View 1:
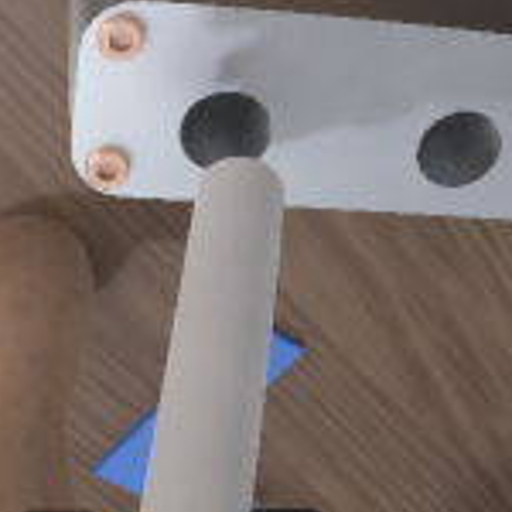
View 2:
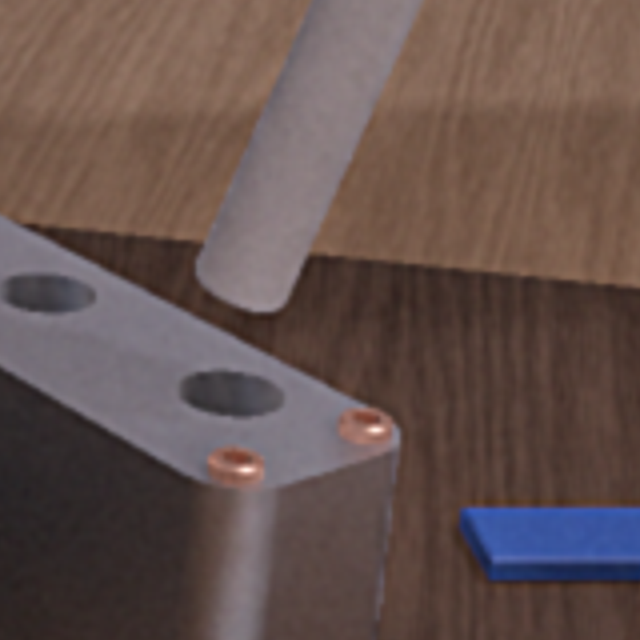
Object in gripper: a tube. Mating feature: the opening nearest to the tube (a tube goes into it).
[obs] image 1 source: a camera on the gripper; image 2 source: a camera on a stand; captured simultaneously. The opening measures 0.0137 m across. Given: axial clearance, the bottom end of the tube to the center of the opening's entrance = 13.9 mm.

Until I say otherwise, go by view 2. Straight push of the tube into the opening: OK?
Not yet. Tilt the tube's tail end 17° to the left, pivoting on its tip. Then push it straight in.
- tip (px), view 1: (242, 185)
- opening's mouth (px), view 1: (225, 132)
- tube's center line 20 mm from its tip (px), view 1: (226, 298)
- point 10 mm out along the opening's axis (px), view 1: (234, 169)
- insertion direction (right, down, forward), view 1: [-0.03, -0.58, 0.81]
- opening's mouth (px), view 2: (230, 393)
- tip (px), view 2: (237, 290)
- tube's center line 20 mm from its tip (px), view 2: (300, 148)
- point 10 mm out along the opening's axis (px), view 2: (237, 320)
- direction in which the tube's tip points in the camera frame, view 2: [-0.32, 0.87, 0.37]
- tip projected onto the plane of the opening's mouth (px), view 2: (227, 391)
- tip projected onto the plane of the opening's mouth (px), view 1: (229, 133)
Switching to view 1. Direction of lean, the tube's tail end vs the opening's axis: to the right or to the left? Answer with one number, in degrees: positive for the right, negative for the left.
-15
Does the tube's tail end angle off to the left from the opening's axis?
yes
